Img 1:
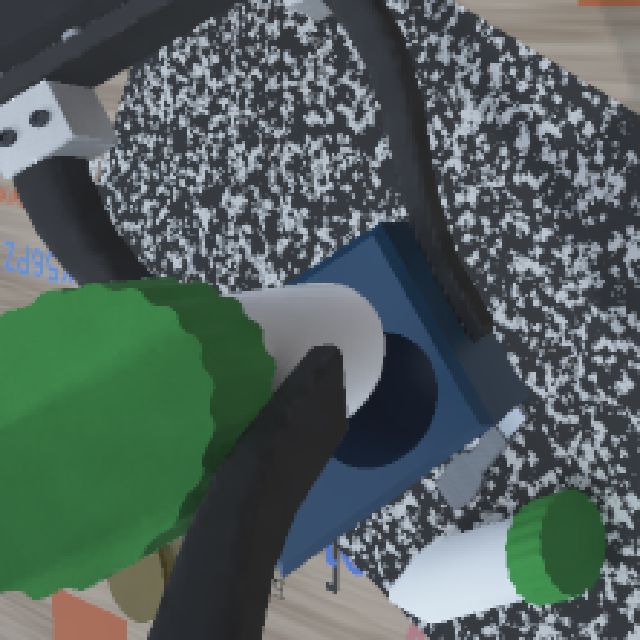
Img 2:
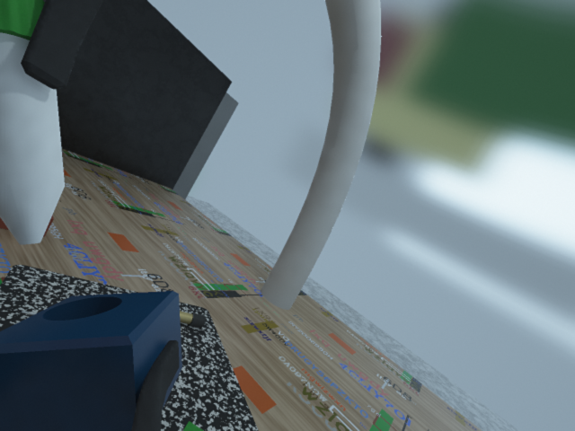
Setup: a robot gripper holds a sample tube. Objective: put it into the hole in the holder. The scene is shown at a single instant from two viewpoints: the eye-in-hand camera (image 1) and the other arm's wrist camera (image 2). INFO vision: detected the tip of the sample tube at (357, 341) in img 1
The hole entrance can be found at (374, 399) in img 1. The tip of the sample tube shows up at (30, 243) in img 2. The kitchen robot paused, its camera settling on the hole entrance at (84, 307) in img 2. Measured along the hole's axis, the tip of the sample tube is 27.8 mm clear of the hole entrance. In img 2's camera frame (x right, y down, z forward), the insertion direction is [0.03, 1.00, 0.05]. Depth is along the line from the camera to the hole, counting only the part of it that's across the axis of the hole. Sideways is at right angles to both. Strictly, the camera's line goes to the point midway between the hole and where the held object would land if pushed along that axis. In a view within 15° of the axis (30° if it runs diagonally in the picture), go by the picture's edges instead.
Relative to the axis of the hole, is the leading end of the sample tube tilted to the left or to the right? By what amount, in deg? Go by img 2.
1 degree right
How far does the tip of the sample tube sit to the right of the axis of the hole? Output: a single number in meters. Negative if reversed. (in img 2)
-0.0151
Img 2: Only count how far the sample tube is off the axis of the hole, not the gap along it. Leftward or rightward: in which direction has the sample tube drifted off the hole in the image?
Leftward
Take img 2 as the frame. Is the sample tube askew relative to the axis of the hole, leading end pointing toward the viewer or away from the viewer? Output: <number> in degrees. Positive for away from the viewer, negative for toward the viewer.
-1
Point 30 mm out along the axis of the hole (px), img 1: (314, 428)
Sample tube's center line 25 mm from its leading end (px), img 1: (302, 359)
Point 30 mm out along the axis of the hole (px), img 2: (79, 233)
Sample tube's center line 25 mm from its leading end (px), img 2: (23, 174)
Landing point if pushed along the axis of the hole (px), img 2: (35, 317)
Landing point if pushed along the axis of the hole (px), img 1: (406, 326)
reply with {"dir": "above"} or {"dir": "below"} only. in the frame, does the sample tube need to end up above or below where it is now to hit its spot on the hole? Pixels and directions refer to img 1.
{"dir": "below"}
